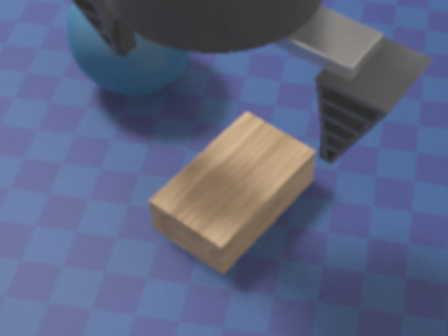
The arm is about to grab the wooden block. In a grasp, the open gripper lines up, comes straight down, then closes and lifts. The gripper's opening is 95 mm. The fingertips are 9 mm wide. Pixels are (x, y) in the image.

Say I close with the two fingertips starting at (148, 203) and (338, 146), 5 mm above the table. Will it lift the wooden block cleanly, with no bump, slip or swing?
No.
